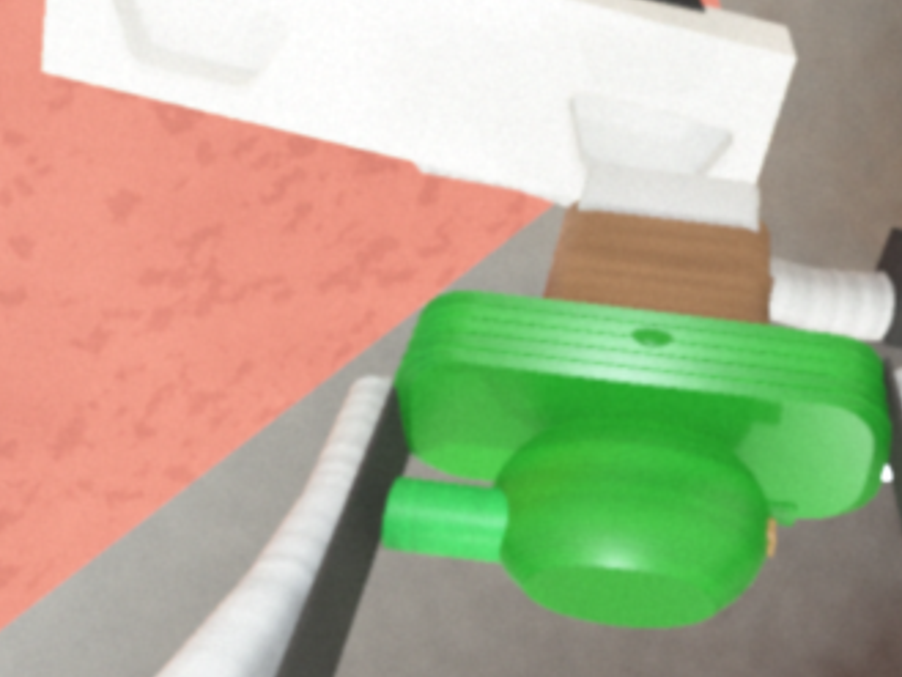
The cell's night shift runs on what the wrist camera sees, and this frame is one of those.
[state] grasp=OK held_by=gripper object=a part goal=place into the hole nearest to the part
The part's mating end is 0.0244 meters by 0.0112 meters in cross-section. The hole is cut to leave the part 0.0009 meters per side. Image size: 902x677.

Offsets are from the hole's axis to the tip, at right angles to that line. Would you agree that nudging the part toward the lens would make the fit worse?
No

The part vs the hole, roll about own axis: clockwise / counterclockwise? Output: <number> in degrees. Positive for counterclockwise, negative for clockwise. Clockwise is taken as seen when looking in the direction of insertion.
+9

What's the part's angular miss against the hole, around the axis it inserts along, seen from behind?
9 degrees counterclockwise

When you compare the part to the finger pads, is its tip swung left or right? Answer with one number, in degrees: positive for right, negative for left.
+4

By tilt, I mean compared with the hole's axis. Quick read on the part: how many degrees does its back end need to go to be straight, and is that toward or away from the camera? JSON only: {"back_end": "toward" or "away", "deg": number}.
{"back_end": "toward", "deg": 10}

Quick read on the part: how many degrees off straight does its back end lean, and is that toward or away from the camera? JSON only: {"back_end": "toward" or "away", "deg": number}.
{"back_end": "away", "deg": 10}
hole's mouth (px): (644, 150)
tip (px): (670, 202)
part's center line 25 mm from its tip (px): (655, 321)
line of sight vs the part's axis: 36 degrees
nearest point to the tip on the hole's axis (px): (640, 191)
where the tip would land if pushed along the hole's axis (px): (671, 161)
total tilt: 10 degrees
